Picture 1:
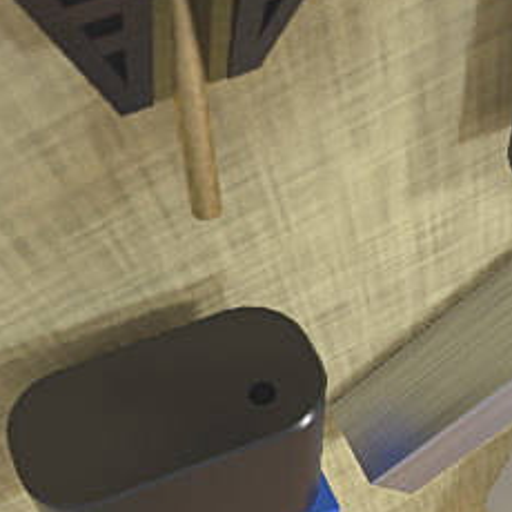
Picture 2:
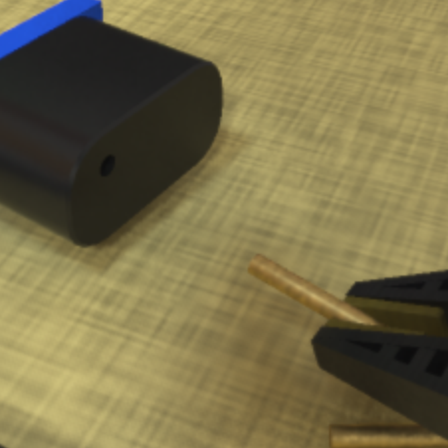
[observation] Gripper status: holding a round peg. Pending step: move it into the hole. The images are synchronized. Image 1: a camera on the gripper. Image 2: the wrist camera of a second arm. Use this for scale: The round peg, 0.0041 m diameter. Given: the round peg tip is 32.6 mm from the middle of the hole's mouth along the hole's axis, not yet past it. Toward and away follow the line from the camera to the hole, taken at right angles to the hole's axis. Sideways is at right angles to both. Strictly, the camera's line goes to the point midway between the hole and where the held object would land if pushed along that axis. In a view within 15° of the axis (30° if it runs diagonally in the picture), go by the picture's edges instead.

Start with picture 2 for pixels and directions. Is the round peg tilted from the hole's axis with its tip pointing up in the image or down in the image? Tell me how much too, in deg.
Up, 4 deg
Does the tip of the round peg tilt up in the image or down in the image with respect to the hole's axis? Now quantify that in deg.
Up, 4 deg
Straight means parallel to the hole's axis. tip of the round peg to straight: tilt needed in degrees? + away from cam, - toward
+4°
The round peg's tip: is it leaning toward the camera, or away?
toward
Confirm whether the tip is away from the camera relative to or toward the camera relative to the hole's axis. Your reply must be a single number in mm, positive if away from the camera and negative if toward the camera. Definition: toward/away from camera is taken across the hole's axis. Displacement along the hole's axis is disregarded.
8.9
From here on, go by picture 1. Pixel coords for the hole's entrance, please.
[261, 393]
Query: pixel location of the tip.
[206, 209]
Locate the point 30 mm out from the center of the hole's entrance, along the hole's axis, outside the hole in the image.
[255, 269]
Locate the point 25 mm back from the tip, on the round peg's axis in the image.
[180, 29]
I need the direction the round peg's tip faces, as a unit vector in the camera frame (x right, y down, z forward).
[0.09, 0.54, 0.83]
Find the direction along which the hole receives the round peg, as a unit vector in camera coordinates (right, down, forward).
[0.06, 0.47, 0.88]
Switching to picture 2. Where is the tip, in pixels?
[253, 263]
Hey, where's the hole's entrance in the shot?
[107, 165]
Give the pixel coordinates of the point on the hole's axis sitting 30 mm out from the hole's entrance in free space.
[235, 224]
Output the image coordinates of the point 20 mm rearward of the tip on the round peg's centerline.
[348, 317]
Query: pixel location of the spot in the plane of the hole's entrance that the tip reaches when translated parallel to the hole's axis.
[118, 198]
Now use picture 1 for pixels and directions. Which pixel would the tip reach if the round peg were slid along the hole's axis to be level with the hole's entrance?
[222, 352]
